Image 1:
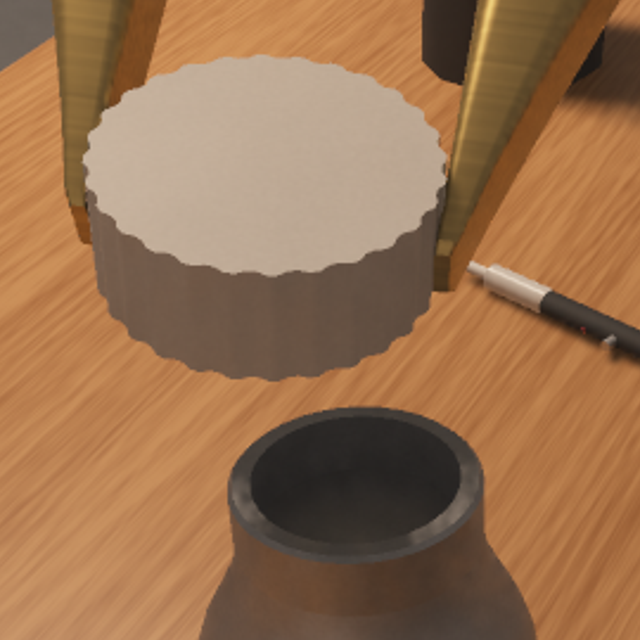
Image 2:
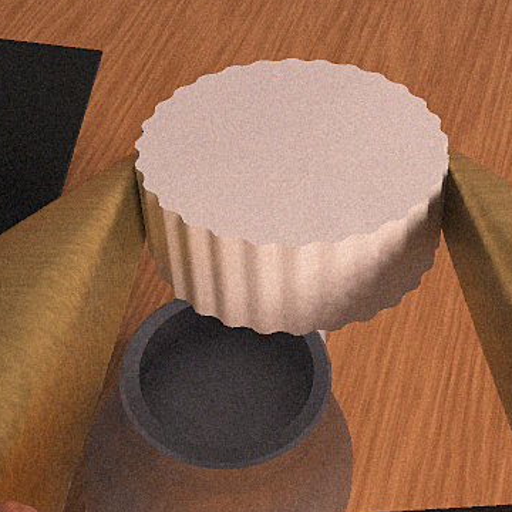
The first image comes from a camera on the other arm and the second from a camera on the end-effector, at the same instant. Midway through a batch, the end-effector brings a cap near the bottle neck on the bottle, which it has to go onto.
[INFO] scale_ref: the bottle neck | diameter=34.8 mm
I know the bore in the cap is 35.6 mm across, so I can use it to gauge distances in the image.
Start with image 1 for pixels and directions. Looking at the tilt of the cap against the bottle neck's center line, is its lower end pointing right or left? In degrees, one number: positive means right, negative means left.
-4
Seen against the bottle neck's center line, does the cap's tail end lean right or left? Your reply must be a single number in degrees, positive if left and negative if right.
-4
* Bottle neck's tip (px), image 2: (228, 369)
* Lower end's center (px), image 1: (268, 263)
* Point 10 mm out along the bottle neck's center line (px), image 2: (230, 335)
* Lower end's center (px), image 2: (296, 226)
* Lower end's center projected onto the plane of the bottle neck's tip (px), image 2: (278, 354)
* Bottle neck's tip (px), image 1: (355, 477)
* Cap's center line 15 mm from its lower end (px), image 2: (294, 142)
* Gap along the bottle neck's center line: 33.8 mm
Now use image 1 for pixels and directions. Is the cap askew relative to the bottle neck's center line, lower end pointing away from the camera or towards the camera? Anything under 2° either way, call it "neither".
Away
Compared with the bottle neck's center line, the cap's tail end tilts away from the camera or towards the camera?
Towards
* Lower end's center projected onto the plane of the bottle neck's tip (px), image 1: (290, 486)
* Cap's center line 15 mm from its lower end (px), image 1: (266, 159)
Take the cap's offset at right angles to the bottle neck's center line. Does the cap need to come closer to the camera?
No.
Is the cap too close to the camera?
Yes.
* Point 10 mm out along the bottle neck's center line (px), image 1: (351, 415)
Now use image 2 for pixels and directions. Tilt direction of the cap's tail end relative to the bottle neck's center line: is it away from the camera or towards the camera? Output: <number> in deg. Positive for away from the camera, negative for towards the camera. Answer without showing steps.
8
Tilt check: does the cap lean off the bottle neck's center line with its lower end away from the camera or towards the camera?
Towards
